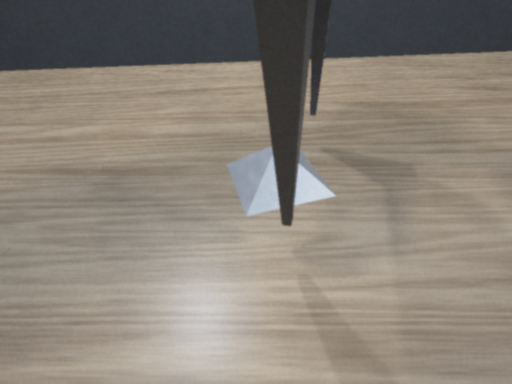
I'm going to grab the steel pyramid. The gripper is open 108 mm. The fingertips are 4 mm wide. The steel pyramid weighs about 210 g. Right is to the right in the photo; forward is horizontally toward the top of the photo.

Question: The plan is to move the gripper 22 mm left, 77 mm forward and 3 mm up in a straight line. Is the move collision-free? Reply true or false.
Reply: true
